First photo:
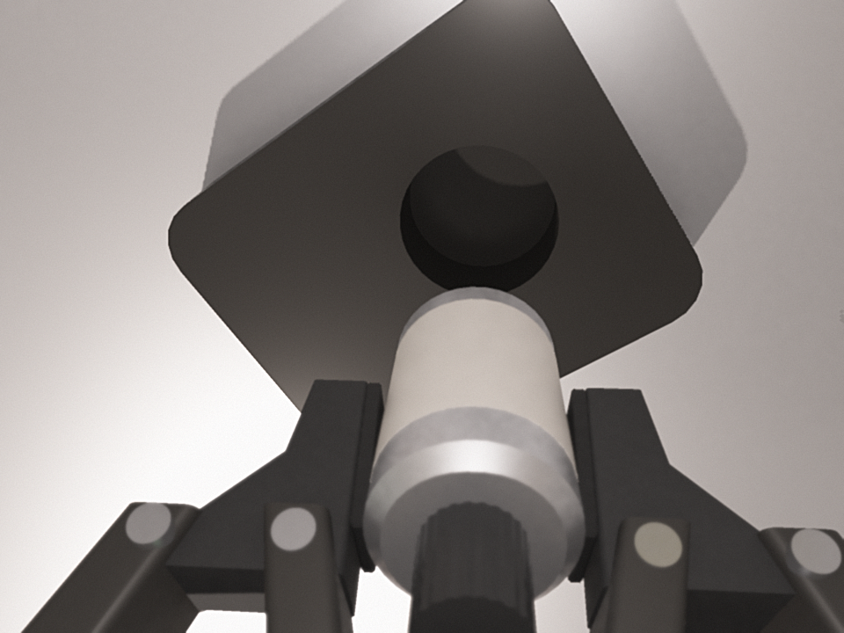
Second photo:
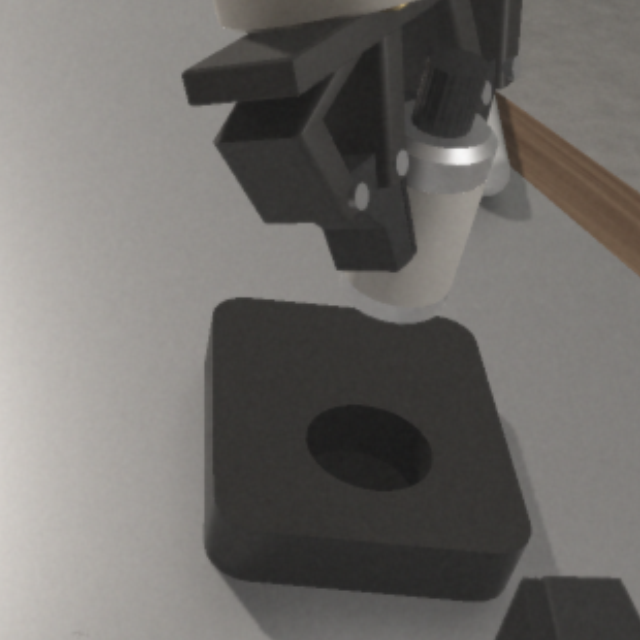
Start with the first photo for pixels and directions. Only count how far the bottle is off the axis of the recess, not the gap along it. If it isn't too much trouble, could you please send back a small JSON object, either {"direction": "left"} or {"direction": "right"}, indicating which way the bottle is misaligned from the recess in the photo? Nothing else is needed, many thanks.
{"direction": "right"}
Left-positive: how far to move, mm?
2 mm
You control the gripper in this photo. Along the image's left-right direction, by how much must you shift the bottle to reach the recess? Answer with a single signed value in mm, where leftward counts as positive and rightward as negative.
+2 mm
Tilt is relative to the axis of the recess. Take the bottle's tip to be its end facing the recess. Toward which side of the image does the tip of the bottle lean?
Left
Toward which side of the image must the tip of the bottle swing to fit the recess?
Right
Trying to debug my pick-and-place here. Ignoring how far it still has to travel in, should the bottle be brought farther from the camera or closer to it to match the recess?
Closer
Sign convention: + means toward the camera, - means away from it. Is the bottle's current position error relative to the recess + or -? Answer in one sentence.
The error is -.
